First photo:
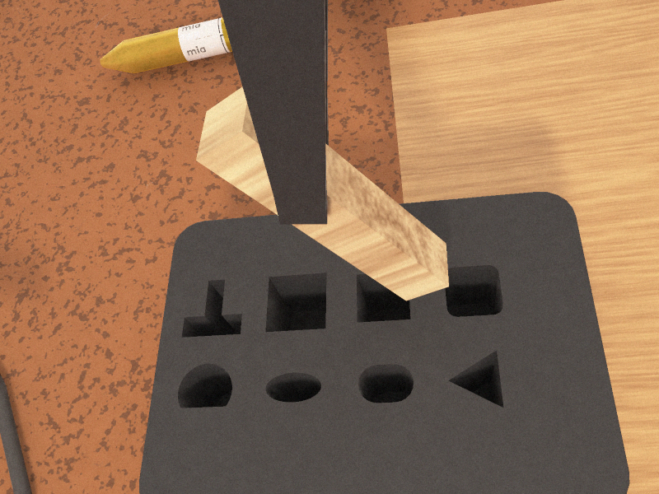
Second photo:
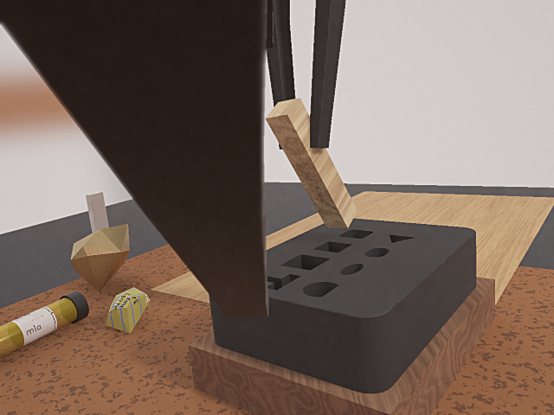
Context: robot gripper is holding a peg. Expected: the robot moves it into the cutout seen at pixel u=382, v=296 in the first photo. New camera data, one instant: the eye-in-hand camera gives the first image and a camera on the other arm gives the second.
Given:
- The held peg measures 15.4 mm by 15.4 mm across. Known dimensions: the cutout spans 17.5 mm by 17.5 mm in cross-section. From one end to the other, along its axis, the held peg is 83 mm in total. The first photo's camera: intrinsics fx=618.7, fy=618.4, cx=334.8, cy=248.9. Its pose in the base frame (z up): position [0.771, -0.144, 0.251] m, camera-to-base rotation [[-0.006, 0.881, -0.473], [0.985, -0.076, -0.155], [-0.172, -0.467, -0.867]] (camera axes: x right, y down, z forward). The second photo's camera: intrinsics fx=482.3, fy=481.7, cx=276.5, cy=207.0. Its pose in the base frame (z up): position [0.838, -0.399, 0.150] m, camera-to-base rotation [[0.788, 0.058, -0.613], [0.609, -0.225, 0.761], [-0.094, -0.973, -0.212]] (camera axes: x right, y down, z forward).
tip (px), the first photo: (426, 272)
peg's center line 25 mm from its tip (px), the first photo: (377, 236)
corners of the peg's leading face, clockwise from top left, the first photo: (405, 258), (446, 243), (448, 286), (406, 300)
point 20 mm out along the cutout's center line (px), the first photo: (375, 270)
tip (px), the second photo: (342, 219)
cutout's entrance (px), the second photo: (332, 246)
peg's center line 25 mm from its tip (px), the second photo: (326, 189)
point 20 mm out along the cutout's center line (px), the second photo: (330, 214)
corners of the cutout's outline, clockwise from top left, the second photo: (312, 249), (328, 241), (352, 244), (337, 252)
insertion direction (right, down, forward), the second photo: [0.09, 0.97, 0.21]
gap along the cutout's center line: 13.4 mm
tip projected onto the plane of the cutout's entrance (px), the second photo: (343, 239)
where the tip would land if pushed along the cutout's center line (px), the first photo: (427, 289)

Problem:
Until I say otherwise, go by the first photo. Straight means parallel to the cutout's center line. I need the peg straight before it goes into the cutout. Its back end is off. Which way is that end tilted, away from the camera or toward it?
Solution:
Away from the camera.

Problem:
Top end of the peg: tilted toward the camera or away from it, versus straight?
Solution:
Away

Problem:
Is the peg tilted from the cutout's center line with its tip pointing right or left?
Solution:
right

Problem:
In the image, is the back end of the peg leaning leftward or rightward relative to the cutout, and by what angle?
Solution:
Leftward, 29°

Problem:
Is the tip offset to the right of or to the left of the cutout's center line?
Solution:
right
